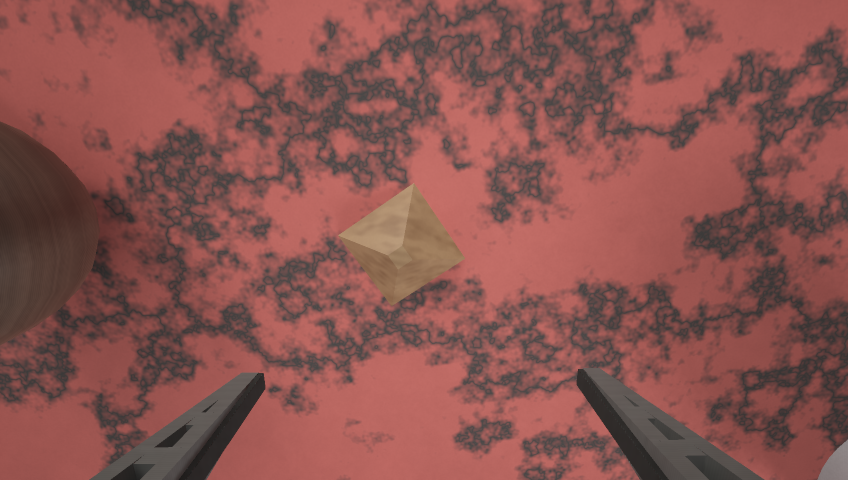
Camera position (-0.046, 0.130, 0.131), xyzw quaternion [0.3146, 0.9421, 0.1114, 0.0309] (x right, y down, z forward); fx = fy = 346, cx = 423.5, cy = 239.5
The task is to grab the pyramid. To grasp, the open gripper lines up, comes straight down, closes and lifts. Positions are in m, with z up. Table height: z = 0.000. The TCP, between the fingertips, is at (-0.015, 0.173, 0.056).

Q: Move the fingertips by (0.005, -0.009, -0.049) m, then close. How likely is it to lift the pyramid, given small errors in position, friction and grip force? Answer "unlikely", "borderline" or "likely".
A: unlikely
